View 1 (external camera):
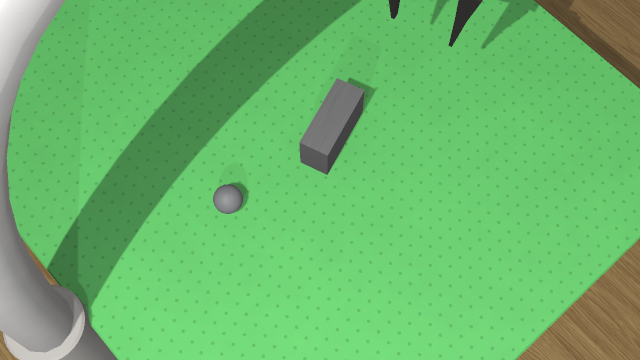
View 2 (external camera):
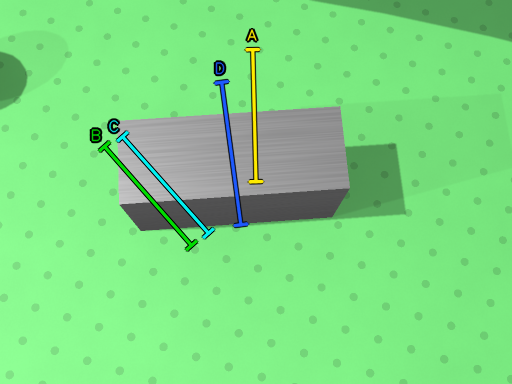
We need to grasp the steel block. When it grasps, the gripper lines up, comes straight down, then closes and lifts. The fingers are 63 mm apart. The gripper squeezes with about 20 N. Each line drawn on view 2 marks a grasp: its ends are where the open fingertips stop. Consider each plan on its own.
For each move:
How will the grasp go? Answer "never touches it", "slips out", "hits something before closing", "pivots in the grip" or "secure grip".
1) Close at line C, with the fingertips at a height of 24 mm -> slips out
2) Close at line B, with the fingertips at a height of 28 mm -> slips out
